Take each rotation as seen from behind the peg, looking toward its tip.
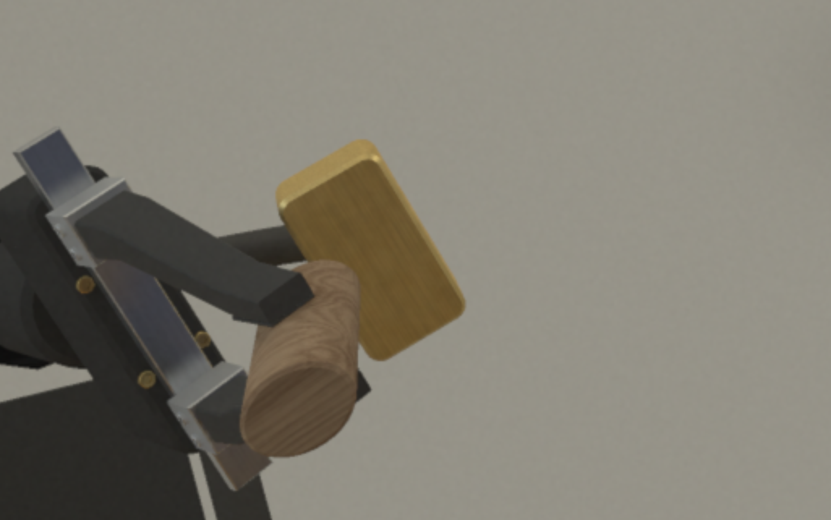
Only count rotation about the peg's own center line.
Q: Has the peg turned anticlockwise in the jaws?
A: no
